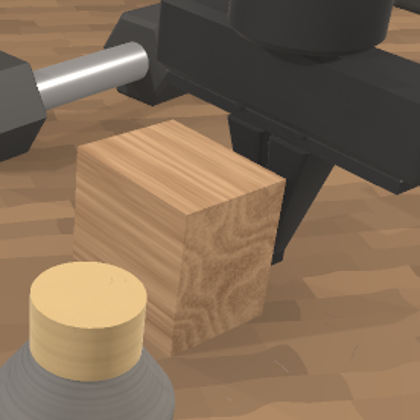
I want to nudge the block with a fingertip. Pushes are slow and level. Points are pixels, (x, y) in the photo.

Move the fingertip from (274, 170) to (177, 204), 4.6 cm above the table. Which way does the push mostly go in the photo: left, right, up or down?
left

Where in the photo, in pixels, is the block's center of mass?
(171, 232)

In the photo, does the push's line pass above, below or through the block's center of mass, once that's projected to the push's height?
Through it

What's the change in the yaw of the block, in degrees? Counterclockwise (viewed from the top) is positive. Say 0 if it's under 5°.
0
